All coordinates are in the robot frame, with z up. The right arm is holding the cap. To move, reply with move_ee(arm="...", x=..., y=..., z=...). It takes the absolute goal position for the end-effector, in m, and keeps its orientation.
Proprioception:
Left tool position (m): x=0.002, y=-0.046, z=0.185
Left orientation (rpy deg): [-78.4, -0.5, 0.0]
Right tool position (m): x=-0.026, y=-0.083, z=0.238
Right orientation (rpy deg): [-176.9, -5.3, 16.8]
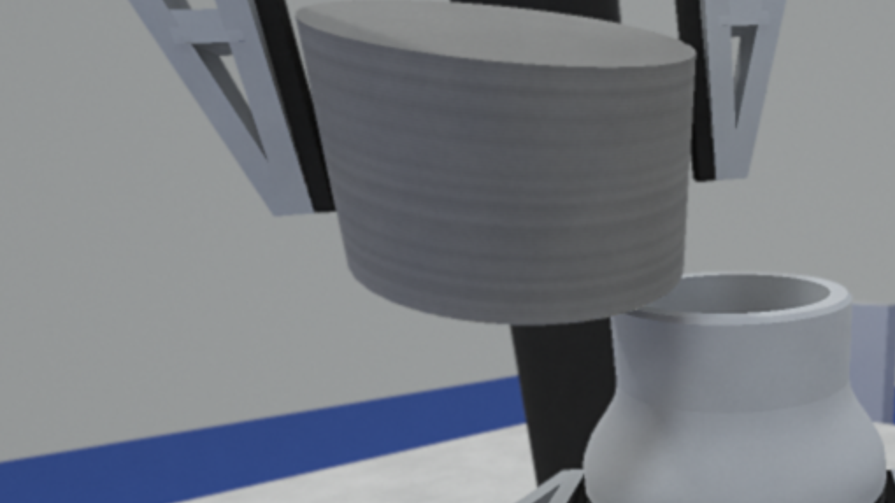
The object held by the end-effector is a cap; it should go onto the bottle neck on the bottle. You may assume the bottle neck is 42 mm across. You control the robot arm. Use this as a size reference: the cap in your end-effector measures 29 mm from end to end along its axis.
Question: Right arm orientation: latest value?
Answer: [-176.9, -5.3, 16.8]
